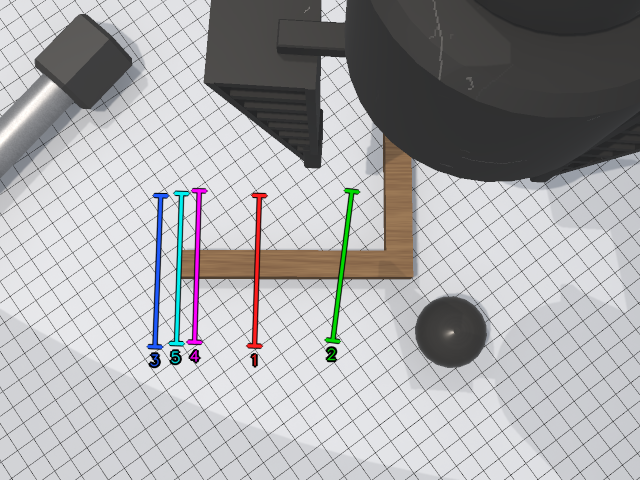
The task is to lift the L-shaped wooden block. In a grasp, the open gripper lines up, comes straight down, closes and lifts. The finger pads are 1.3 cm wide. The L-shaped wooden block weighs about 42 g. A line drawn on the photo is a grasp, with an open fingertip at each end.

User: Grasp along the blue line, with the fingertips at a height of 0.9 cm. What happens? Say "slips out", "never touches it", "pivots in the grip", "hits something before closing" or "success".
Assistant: never touches it
